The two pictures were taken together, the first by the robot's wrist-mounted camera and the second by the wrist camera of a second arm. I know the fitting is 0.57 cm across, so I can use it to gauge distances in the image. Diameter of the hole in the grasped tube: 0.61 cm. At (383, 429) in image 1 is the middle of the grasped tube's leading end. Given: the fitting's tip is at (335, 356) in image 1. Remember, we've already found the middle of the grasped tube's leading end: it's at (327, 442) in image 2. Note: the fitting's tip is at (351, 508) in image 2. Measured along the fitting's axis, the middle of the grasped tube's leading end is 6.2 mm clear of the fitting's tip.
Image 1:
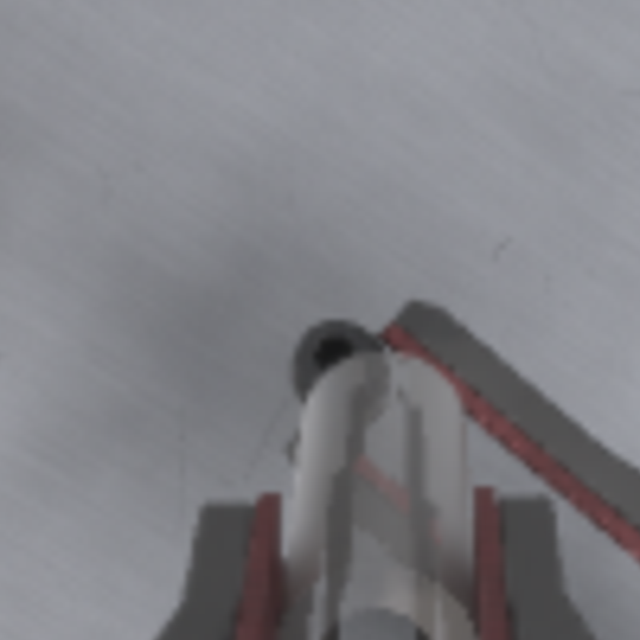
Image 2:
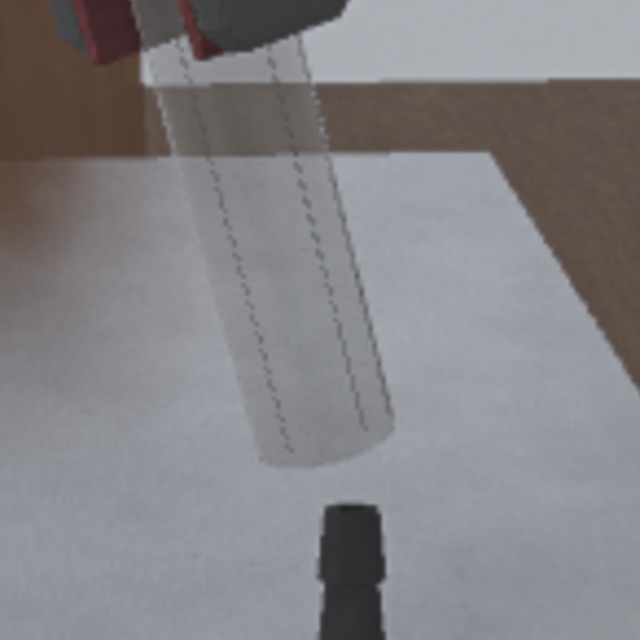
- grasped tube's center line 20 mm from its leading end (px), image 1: (381, 523)
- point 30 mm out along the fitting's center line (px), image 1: (328, 333)
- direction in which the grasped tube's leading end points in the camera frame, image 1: [-0.03, -0.35, 0.94]
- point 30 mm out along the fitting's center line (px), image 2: (352, 119)
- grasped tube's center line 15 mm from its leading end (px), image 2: (277, 252)
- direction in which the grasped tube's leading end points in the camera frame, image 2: [0.21, 0.86, 0.46]
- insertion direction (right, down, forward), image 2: [-0.02, 0.96, 0.29]
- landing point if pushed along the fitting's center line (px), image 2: (327, 520)
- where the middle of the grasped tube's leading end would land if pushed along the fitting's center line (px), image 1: (383, 431)
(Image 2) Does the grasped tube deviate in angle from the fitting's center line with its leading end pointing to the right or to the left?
right
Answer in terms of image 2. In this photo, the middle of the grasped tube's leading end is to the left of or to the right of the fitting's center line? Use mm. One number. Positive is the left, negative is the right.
1.9
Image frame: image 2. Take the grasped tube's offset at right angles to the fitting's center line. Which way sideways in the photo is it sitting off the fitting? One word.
left
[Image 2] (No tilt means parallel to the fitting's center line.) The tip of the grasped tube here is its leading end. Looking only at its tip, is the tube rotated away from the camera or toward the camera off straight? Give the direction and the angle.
Away from the camera, 11°
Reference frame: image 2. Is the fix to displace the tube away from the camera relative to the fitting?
Yes
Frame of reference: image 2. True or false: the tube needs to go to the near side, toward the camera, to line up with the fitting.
False
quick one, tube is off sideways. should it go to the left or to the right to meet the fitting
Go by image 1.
to the left
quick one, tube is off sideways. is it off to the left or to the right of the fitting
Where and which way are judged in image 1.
to the right
